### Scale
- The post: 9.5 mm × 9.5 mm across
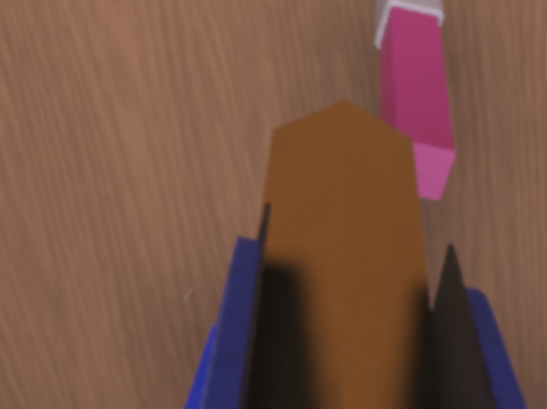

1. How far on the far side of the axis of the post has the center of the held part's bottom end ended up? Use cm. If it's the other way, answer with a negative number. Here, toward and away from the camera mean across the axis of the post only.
-0.3
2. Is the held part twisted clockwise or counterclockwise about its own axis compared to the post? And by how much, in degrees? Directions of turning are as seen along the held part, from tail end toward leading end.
Counterclockwise, 9°
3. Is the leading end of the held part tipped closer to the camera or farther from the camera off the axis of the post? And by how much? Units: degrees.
Farther, 3°
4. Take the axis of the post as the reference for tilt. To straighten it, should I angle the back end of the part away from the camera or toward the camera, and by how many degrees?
Away from the camera, 3 degrees
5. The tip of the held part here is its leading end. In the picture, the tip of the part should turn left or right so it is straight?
right
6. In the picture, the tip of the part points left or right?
left
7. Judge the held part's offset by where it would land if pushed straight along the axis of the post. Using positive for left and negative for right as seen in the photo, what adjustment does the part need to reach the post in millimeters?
-11 mm
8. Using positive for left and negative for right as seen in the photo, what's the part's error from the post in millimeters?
+11 mm
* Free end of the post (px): (417, 169)
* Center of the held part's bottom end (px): (339, 167)
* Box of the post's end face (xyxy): [378, 137, 456, 200]
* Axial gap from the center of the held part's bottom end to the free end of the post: 0.3 cm
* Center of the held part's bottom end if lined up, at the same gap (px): (418, 184)
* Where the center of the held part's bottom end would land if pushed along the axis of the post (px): (340, 152)
